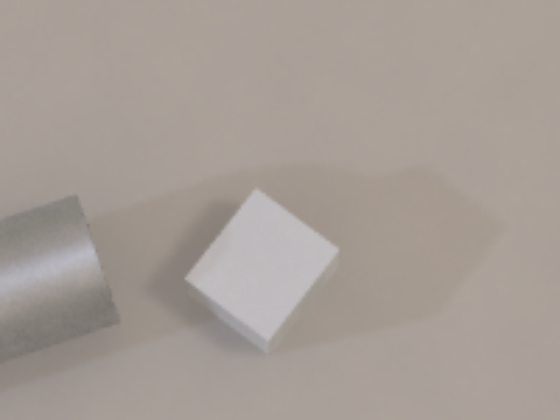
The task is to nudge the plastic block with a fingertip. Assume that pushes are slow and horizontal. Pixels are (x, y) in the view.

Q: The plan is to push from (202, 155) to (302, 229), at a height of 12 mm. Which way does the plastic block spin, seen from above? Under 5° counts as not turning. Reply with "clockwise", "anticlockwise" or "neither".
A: clockwise
